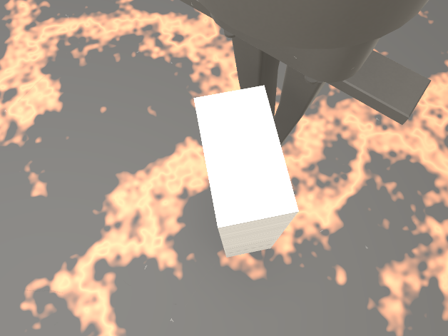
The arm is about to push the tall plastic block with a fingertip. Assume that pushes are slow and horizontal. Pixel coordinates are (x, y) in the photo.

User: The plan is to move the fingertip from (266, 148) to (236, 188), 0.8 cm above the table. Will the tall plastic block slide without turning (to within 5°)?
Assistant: No
